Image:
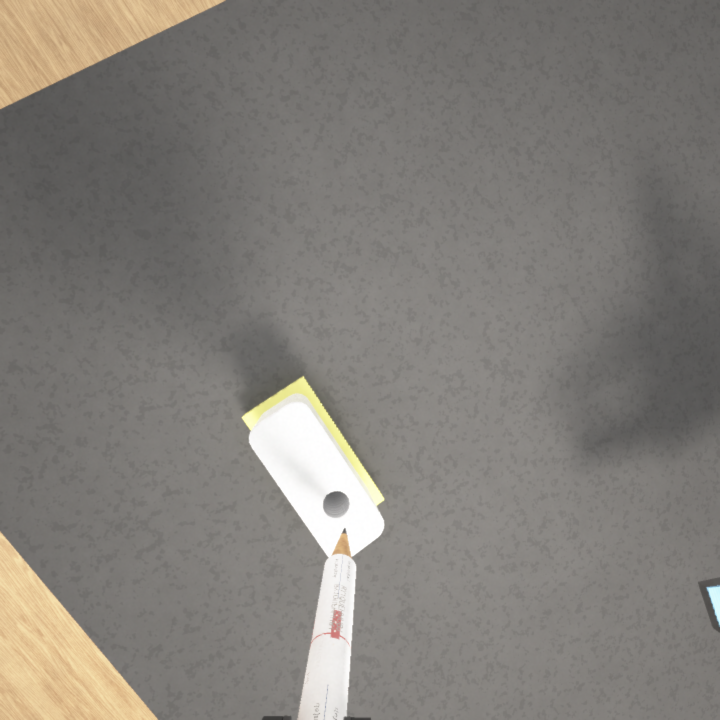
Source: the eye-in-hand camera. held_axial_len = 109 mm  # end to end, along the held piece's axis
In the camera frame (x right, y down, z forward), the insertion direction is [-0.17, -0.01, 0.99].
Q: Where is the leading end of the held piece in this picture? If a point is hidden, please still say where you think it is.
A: (344, 528)
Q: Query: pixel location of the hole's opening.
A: (336, 504)
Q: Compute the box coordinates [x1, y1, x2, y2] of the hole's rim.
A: [322, 491, 349, 518]
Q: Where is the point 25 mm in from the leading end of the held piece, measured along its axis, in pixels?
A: (339, 569)
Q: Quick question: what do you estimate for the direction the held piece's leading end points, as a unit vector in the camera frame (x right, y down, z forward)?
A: [0.04, -0.21, 0.98]
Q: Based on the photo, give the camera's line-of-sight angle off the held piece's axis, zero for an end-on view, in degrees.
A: 39
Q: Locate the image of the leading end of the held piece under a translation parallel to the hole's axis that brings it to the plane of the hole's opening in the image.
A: (342, 520)
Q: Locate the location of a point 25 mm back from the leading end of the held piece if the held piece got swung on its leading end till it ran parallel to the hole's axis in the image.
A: (352, 557)
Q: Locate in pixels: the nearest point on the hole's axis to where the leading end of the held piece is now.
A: (338, 512)
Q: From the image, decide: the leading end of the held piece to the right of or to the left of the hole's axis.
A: Right
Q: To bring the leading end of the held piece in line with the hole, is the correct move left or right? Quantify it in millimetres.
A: 1 mm left
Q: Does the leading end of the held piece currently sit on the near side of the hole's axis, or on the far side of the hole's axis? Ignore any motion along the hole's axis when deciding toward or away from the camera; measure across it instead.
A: Far side
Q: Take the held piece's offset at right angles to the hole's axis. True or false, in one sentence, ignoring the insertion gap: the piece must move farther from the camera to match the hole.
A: False, it must not move farther from the camera.
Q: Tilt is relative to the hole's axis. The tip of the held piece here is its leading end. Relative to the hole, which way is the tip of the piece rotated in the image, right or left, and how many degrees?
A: Right, 14 degrees
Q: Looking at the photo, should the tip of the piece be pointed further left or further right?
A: It should be pointed further left.
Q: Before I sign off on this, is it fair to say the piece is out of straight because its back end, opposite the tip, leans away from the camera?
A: Yes
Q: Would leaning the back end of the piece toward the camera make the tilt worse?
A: No
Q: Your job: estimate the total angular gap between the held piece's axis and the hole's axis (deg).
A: 17
